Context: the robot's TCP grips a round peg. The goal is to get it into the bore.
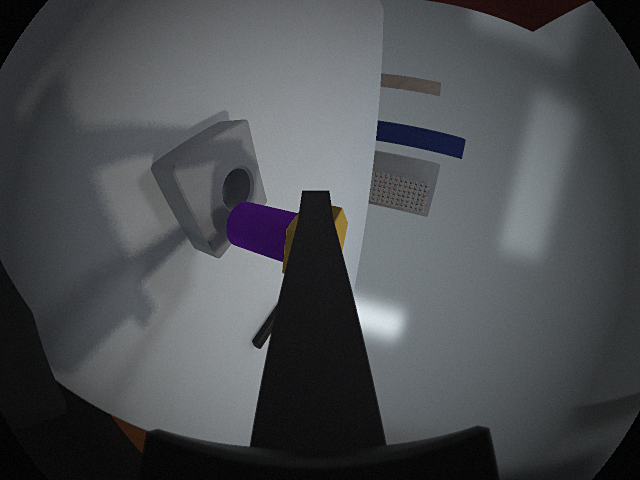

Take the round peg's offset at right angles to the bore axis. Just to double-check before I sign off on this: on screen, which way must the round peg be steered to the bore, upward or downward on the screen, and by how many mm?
Upward, 21.0 mm

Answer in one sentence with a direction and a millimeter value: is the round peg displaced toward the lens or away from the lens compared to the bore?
It is displaced 6.5 mm toward the lens.
